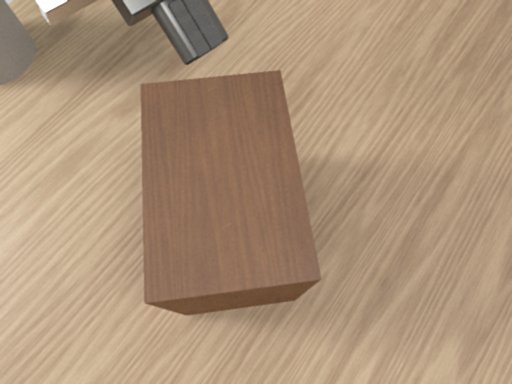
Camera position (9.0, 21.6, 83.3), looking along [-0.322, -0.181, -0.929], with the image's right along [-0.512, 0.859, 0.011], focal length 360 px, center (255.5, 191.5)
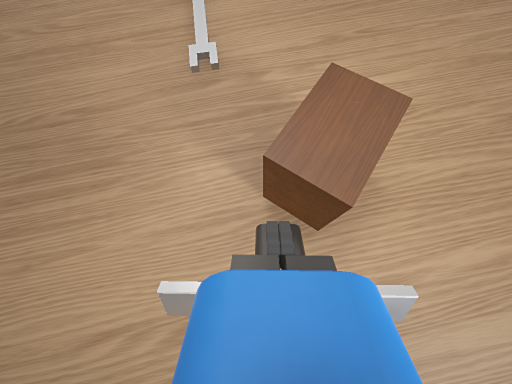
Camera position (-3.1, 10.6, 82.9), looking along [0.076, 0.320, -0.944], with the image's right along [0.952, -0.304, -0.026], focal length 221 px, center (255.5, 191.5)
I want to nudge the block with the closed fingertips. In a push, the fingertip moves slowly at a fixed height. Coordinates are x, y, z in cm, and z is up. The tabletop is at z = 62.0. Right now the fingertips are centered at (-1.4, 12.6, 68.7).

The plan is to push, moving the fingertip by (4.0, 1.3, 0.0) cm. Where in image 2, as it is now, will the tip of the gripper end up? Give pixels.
(327, 191)

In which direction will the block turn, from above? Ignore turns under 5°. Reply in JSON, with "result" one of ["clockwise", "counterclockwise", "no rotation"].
{"result": "counterclockwise"}

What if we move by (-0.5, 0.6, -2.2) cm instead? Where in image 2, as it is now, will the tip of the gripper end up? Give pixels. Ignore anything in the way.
(267, 227)

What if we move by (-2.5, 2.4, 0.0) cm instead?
(229, 206)

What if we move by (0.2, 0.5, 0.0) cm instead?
(278, 220)

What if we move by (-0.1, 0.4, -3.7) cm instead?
(272, 231)

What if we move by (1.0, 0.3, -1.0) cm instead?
(289, 222)

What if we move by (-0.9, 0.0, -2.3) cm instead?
(264, 237)

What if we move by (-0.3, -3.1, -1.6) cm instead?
(288, 278)
